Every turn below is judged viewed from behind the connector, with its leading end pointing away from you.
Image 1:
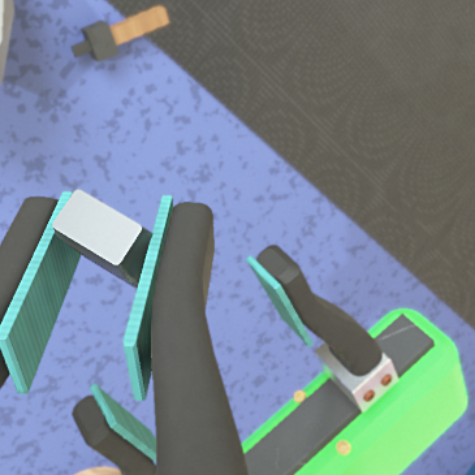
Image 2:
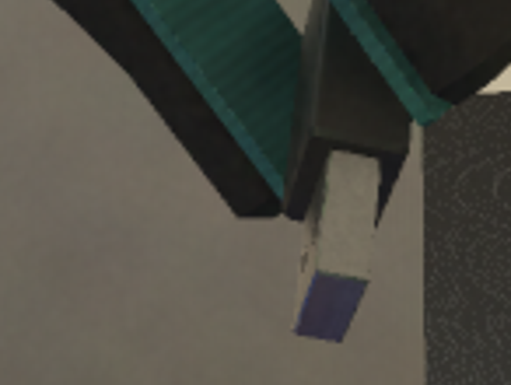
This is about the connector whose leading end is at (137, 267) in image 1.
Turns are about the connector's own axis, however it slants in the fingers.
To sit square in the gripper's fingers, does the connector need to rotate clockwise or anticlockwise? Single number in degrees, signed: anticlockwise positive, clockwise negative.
28
